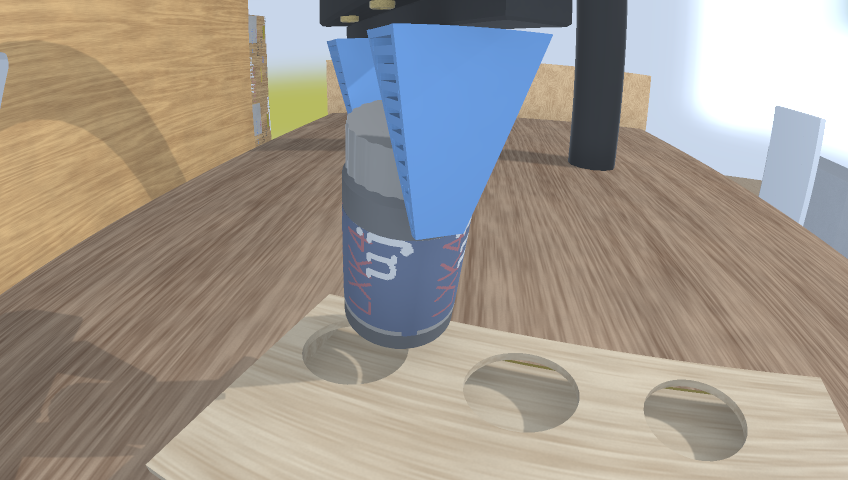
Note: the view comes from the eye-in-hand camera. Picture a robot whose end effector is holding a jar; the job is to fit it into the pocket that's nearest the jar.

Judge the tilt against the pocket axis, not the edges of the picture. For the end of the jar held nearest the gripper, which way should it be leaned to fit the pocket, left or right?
left
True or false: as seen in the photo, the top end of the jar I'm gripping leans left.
False
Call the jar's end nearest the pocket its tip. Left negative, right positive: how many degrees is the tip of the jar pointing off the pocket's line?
-3°
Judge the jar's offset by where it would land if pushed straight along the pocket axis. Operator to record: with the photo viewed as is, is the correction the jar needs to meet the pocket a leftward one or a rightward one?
Leftward
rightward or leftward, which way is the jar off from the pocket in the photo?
rightward
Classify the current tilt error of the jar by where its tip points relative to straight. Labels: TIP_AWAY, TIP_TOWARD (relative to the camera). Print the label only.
TIP_AWAY
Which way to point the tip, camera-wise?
Toward the camera.
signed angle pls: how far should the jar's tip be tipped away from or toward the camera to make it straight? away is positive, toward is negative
-14°
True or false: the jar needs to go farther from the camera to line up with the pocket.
False
